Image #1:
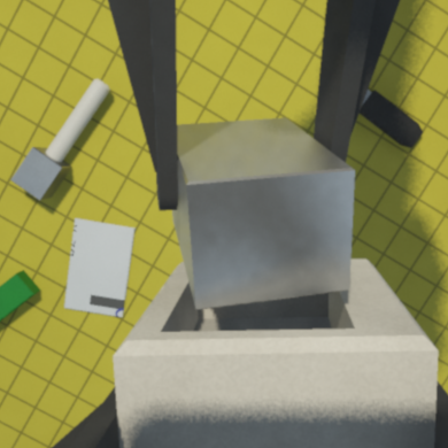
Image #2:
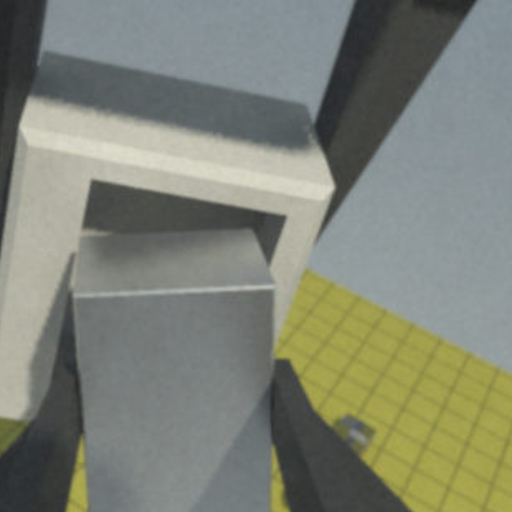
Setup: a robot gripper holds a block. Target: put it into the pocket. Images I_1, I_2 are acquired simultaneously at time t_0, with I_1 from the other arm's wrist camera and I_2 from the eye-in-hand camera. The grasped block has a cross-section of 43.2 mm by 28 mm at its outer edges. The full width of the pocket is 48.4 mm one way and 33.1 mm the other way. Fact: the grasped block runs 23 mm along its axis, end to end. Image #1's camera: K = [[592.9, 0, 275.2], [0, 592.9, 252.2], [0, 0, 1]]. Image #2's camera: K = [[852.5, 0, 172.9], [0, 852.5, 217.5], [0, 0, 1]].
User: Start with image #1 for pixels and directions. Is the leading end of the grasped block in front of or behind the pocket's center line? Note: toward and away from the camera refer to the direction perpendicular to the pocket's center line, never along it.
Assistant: behind
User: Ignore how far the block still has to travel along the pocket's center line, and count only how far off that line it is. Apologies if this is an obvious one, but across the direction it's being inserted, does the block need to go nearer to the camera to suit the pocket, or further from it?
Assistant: nearer
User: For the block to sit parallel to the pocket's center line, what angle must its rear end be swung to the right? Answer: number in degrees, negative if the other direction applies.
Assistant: 0
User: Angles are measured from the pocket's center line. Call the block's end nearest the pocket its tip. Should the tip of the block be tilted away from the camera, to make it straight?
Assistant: No
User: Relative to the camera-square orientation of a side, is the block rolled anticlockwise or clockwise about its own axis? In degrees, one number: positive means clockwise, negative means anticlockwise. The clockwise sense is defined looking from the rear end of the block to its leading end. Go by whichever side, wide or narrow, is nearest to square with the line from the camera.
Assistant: -11
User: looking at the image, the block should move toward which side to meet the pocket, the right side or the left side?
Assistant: the right side
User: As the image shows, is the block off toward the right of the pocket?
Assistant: No
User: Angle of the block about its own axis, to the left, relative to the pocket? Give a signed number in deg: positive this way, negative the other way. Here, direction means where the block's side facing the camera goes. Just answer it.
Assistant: -14
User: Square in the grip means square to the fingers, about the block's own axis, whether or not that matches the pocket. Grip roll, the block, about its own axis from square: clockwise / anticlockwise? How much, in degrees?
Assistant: 0°
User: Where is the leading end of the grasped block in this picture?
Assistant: (249, 252)
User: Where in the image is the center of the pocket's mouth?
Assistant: (260, 292)
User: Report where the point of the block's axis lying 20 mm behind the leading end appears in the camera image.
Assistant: (246, 159)
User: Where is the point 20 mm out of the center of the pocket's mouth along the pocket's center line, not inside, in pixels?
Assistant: (258, 197)
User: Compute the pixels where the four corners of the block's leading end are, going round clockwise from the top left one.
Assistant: (173, 222), (287, 211), (349, 291), (196, 311)
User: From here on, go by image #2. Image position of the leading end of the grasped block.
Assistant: (169, 349)
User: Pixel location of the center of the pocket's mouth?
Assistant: (159, 310)
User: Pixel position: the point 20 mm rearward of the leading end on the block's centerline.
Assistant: (176, 414)
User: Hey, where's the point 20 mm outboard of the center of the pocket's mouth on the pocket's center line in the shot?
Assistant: (159, 390)
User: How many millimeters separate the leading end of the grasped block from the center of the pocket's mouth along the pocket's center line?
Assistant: 8 mm
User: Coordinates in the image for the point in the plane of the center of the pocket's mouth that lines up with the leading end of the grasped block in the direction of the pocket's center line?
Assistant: (169, 318)
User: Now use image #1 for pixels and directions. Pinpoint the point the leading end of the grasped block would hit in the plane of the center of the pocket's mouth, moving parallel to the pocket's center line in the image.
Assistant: (250, 291)
